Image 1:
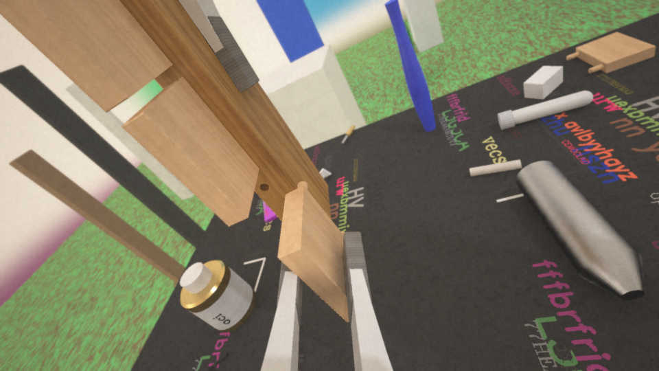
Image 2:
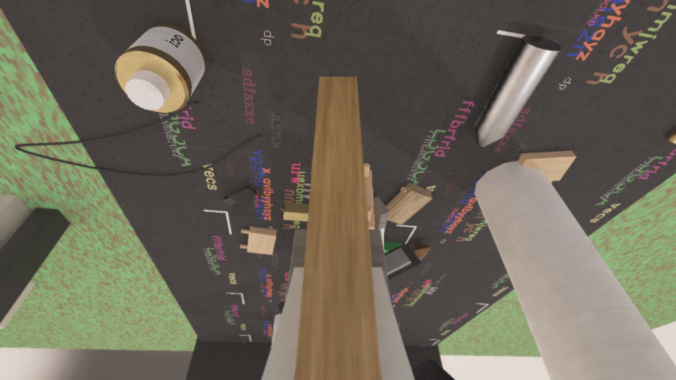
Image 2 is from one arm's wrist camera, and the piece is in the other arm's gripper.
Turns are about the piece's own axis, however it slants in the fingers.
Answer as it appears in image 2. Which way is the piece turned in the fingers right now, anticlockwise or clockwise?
Clockwise
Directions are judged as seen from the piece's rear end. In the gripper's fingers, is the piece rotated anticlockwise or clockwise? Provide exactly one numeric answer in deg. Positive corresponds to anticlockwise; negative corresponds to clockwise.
30
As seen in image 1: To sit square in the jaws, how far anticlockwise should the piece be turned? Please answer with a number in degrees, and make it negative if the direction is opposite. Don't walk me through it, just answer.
-30
